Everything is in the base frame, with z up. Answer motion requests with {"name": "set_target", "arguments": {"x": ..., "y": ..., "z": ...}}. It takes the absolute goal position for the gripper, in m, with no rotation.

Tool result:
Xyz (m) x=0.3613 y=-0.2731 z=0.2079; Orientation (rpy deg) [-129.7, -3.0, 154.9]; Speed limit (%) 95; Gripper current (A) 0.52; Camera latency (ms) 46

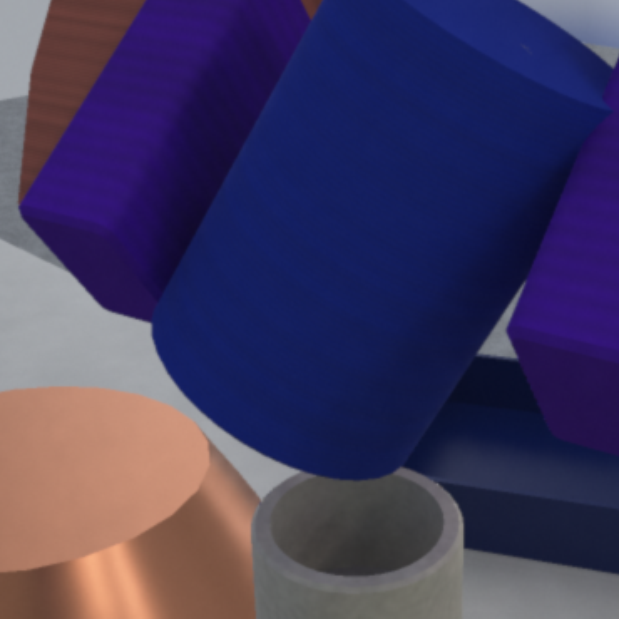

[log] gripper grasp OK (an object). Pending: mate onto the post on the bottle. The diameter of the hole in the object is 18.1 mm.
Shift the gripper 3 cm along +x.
{"name": "set_target", "arguments": {"x": 0.3913, "y": -0.2731, "z": 0.2079}}

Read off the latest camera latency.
46 ms
